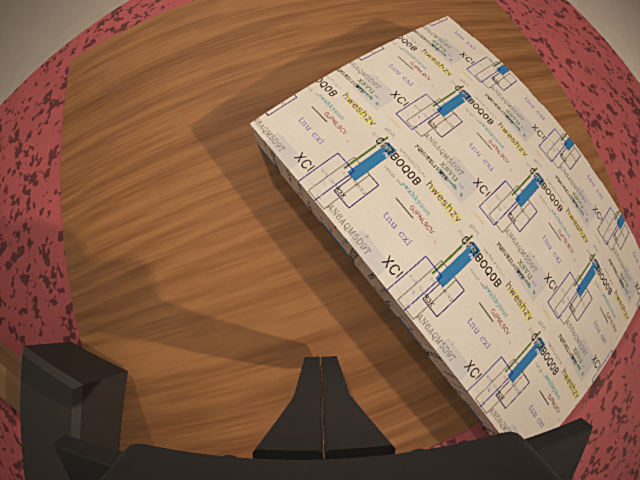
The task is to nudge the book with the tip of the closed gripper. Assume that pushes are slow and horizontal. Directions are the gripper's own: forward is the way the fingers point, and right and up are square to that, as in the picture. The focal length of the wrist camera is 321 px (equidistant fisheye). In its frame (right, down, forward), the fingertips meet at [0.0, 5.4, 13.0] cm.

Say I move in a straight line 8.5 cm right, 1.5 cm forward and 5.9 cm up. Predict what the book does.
It slides along with almost no turn.

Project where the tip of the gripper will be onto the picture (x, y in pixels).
[490, 222]
